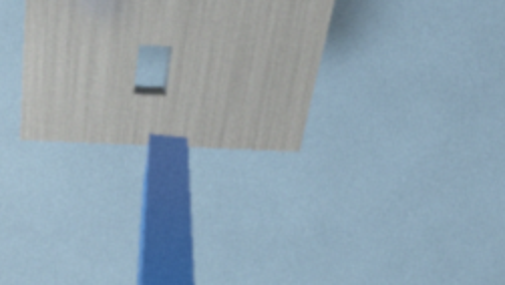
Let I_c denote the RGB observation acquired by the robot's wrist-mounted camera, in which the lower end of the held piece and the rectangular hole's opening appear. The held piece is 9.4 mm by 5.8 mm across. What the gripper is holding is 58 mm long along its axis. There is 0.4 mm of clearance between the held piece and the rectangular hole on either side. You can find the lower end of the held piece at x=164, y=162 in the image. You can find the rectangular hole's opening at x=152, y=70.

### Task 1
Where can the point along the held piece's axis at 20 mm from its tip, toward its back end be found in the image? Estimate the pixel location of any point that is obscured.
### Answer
x=164, y=228
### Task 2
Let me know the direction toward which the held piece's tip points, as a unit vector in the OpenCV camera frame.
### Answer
[0.12, -0.51, 0.85]
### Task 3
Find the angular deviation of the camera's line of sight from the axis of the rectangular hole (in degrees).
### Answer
21
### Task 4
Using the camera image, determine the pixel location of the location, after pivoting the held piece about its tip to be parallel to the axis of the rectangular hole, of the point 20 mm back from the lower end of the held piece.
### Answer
x=184, y=230
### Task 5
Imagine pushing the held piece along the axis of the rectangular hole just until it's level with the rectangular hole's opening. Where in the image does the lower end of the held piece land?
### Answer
x=136, y=66
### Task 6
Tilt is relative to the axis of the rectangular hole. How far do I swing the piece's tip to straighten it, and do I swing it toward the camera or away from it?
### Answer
3°, toward the camera
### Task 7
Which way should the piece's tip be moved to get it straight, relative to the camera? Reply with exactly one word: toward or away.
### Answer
toward
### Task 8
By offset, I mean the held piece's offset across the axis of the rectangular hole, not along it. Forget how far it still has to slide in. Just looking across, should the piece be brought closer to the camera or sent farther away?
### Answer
farther away
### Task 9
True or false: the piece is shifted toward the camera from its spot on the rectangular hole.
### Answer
True
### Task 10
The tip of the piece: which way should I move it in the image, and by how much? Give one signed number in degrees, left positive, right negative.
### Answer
7°
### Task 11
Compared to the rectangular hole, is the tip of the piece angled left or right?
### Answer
Right.
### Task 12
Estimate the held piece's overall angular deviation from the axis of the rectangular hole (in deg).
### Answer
8
